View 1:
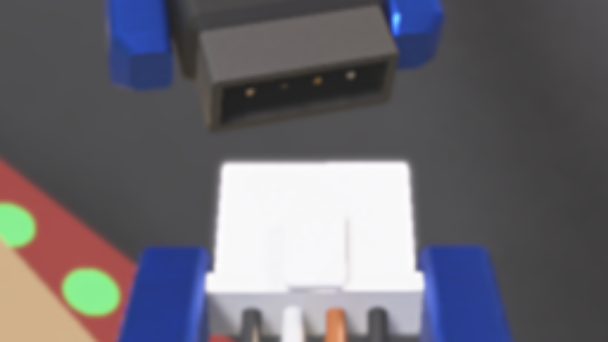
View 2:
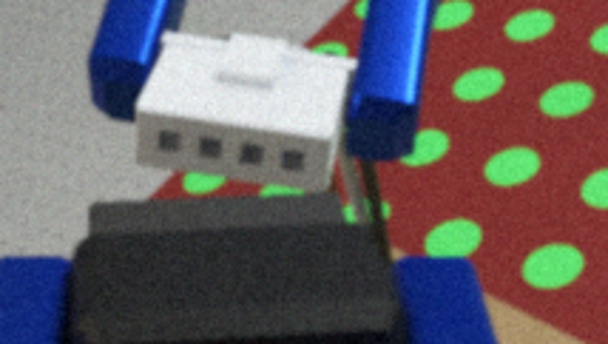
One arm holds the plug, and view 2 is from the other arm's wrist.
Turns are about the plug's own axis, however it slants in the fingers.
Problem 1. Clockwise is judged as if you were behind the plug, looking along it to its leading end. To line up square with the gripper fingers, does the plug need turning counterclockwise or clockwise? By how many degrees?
0°
